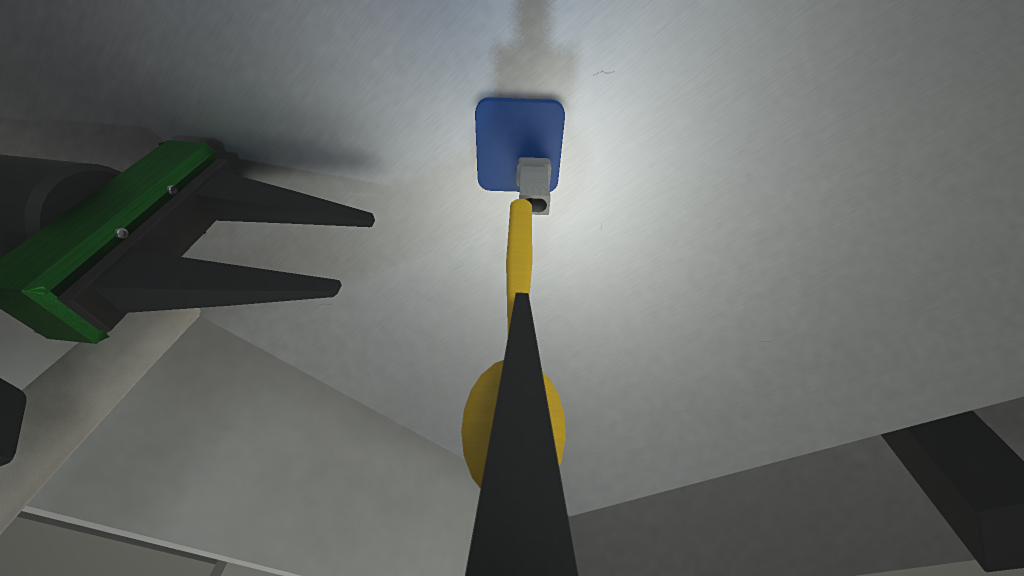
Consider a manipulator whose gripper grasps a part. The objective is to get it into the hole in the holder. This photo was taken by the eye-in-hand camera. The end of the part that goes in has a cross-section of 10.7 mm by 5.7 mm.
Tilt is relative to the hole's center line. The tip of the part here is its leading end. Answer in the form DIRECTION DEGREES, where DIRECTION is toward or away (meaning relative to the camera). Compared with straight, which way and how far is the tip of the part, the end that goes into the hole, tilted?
toward 3

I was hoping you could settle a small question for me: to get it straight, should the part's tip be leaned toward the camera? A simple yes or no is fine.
No

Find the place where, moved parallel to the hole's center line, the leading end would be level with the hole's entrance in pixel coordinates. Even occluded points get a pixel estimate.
(521, 201)

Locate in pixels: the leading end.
(521, 202)

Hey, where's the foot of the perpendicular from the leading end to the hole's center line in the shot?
(534, 205)

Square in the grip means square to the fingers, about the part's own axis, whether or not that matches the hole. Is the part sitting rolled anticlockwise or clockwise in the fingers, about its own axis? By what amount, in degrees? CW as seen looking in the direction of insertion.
0°

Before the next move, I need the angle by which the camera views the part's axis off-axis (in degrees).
29°

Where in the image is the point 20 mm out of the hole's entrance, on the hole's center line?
(534, 225)

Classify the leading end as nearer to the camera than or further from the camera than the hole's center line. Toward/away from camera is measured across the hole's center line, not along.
Nearer

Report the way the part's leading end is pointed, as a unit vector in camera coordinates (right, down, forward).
[0.03, -0.68, 0.73]

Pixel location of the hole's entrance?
(534, 205)
